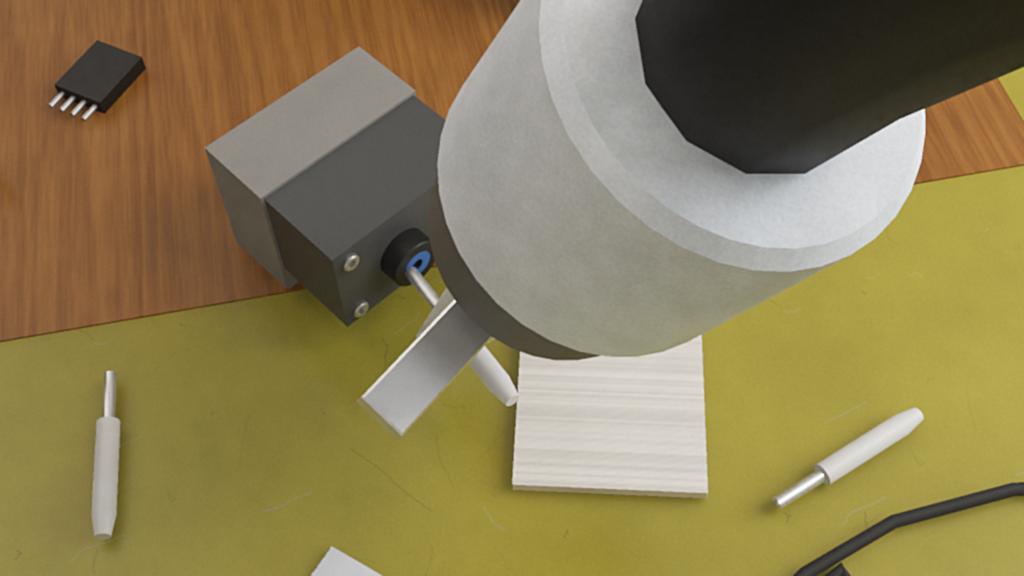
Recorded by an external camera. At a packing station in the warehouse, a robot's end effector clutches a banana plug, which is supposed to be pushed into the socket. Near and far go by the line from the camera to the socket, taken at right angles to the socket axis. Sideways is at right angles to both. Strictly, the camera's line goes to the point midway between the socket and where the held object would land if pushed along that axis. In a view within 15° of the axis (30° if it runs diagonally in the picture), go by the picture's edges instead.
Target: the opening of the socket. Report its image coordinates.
(417, 264)
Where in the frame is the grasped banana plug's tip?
(409, 270)
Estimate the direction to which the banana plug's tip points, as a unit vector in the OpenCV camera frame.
[-0.57, -0.67, 0.47]
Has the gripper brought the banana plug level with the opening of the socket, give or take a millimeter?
yes
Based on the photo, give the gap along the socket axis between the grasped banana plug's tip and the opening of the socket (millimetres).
0.4
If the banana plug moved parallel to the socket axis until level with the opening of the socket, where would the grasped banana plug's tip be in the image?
(408, 269)
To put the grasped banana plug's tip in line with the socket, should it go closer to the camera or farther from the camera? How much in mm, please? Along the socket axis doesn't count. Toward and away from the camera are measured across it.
2.1 mm farther
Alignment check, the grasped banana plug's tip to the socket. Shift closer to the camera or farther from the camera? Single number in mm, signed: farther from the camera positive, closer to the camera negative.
2.1
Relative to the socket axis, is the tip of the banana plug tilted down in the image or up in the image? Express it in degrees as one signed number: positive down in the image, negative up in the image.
-9
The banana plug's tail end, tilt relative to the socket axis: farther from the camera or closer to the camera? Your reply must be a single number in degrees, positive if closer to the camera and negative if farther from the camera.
4
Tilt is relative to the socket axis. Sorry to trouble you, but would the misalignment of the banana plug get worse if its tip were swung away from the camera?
Yes
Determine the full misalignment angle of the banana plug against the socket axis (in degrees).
10
